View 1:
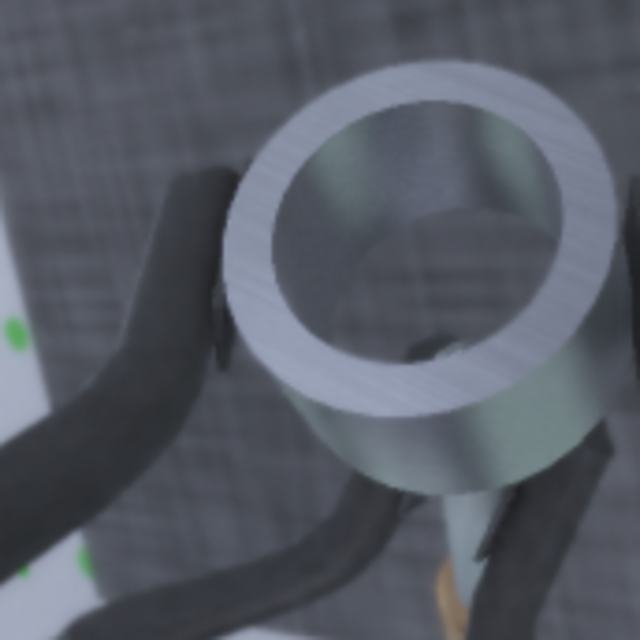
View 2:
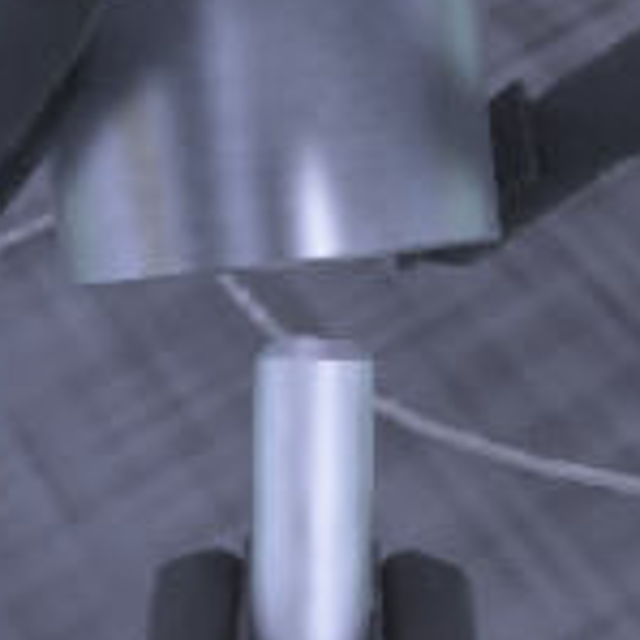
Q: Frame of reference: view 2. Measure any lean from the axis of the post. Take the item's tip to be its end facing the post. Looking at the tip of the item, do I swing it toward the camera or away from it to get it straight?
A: Toward
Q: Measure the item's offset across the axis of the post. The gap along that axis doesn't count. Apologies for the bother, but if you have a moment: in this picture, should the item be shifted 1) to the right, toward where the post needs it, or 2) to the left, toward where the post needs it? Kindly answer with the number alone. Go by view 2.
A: 1
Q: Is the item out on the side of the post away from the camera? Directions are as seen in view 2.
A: Yes
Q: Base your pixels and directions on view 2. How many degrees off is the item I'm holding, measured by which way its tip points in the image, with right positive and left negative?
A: 8°
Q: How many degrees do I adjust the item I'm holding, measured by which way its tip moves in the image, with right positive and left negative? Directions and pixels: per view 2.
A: -8°
